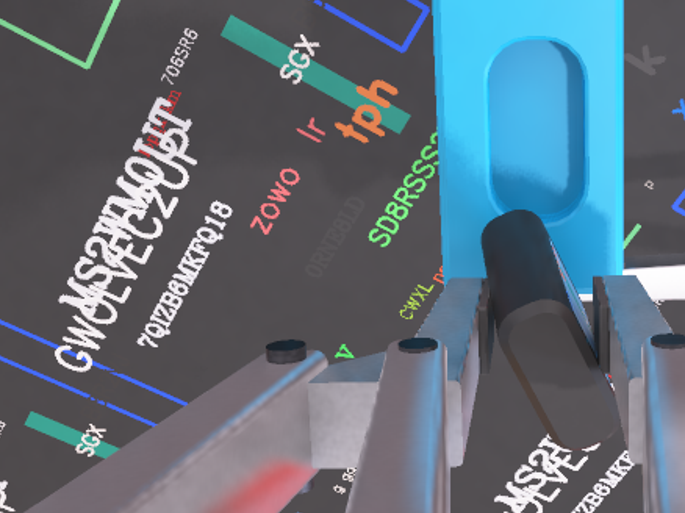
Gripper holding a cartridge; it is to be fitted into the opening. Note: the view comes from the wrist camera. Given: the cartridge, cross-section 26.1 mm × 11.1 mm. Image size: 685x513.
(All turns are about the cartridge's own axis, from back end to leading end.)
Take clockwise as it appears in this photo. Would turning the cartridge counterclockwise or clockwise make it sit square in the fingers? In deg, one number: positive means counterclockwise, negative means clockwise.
-23
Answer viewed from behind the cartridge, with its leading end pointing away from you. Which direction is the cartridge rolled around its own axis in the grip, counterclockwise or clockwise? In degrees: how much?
23° counterclockwise
